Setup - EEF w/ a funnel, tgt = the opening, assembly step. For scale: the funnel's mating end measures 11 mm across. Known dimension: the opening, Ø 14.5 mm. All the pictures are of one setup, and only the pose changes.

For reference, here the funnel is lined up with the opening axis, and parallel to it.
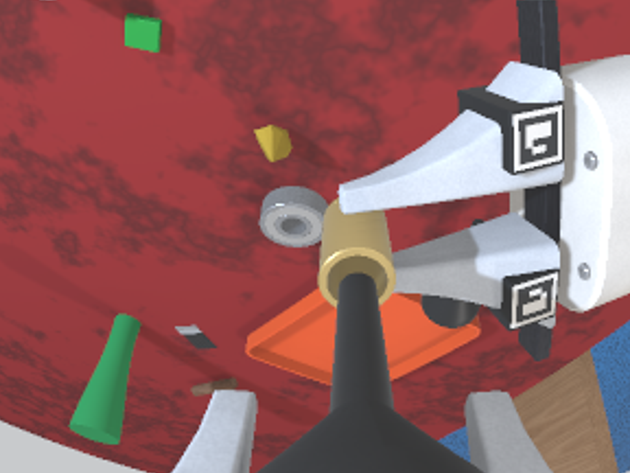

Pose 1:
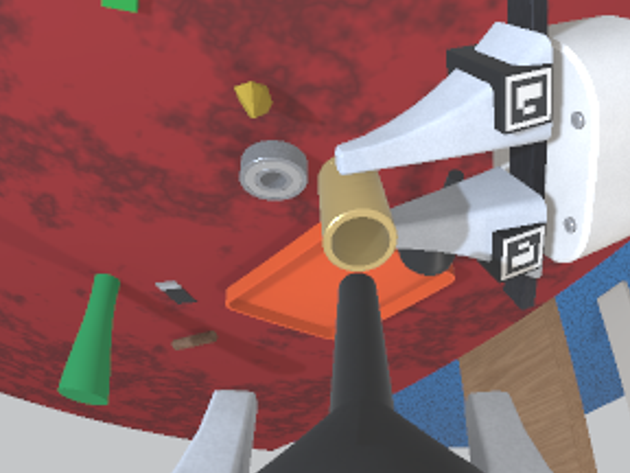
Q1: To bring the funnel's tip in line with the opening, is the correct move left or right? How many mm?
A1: 2.6 mm right
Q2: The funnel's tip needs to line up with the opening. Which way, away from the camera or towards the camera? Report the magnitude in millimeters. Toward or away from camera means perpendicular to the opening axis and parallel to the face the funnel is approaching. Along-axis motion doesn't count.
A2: 5.3 mm towards
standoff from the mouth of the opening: 11.2 mm

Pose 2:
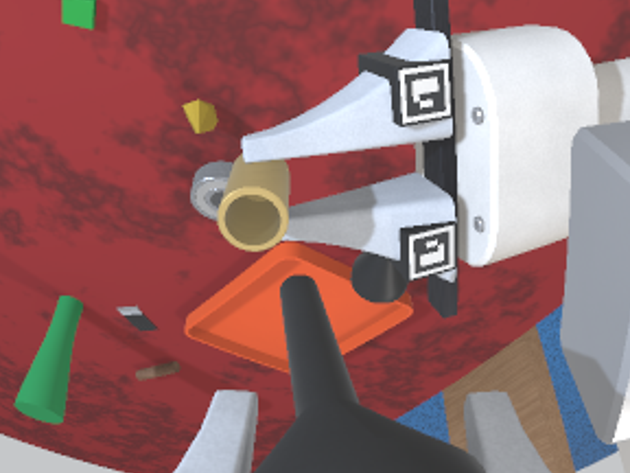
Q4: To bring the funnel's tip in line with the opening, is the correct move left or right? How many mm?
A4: 12.3 mm left
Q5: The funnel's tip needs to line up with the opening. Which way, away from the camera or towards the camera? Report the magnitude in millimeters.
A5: 8.4 mm towards
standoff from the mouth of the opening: 18.9 mm

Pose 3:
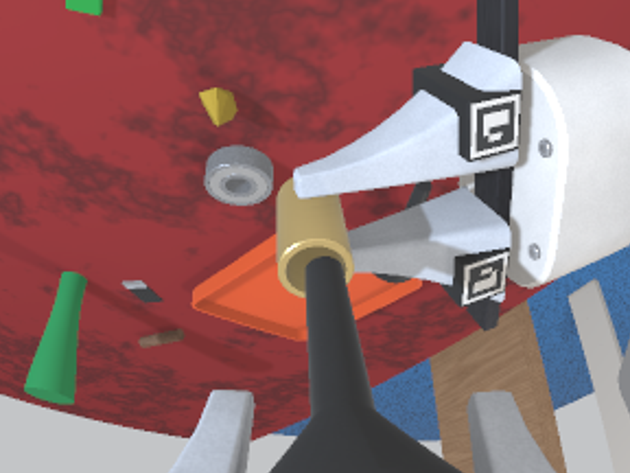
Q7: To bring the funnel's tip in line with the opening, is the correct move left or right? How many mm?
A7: 1.8 mm left
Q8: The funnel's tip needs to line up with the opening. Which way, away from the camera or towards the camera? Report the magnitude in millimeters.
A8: 3.5 mm away
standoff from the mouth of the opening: 5.3 mm

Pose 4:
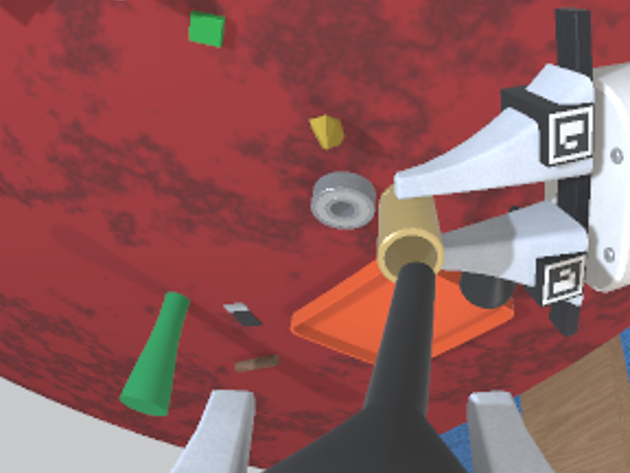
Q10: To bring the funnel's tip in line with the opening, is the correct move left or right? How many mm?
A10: 1.0 mm left
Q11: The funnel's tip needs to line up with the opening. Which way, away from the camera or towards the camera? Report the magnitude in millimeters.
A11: 8.1 mm away
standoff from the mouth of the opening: 22.8 mm

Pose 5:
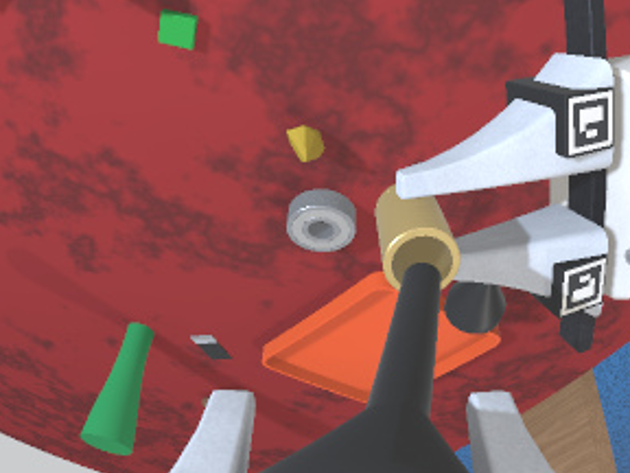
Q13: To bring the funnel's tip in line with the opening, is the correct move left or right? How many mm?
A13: 0.9 mm right
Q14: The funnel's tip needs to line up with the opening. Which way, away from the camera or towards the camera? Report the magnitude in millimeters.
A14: 1.6 mm towards
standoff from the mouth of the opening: 4.0 mm

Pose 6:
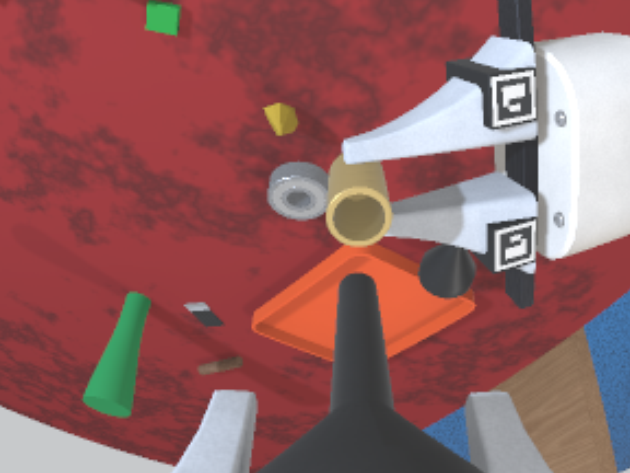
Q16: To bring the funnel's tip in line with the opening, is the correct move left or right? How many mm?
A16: 1.4 mm right
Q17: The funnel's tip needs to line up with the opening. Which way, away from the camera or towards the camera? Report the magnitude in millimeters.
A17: 4.9 mm towards
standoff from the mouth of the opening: 29.1 mm
